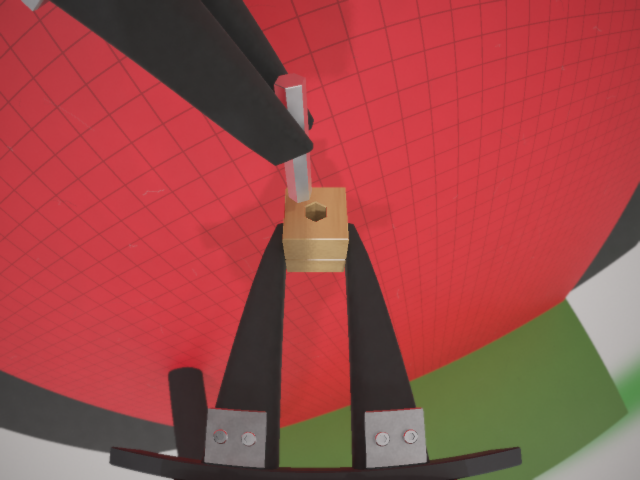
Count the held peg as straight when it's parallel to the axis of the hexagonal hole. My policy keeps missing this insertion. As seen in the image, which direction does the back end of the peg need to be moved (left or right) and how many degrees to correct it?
Right, 1.6 degrees

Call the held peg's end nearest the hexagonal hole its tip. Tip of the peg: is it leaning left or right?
Right.

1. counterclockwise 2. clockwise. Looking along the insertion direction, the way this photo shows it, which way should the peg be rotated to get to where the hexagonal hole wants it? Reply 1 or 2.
1

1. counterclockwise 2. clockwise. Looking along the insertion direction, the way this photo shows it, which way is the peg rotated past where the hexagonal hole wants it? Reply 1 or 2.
2

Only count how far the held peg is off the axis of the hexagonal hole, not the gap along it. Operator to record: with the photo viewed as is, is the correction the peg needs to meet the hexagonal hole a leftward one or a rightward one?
Rightward

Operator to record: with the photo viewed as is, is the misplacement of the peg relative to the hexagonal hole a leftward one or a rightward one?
Leftward

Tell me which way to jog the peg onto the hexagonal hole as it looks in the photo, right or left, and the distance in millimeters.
Right, 4.9 millimeters
